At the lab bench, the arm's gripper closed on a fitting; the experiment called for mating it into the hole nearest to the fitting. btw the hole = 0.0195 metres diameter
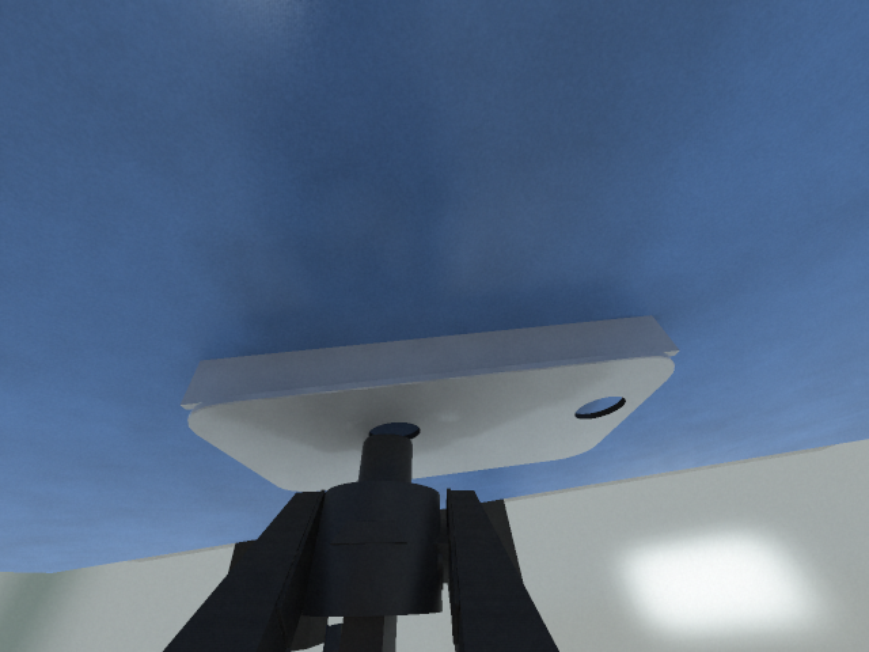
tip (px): (388, 442)
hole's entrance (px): (394, 433)
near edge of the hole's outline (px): (394, 422)
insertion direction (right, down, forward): [-0.12, -0.75, 0.65]
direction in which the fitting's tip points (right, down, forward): [-0.01, -0.75, 0.66]
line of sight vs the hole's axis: 68 degrees
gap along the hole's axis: 3 mm

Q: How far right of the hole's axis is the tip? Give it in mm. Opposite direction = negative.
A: -2

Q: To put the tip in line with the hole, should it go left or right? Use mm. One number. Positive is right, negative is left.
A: 2

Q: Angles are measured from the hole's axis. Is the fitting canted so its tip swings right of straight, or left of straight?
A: Right

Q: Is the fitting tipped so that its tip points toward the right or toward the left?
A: Its tip points toward the right.

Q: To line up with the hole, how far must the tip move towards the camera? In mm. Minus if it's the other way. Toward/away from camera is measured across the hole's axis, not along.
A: 2

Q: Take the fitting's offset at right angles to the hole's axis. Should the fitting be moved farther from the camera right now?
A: No
